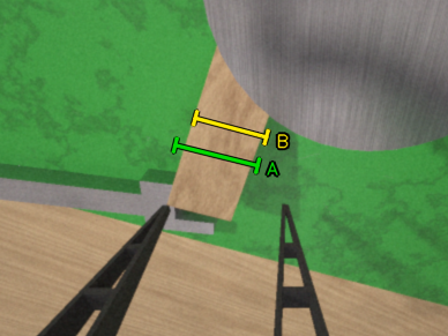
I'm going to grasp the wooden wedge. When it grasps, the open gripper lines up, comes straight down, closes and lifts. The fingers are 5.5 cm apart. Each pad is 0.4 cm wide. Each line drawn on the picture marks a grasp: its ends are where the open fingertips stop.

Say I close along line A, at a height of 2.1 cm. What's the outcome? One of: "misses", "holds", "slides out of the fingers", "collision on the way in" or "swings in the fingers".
holds
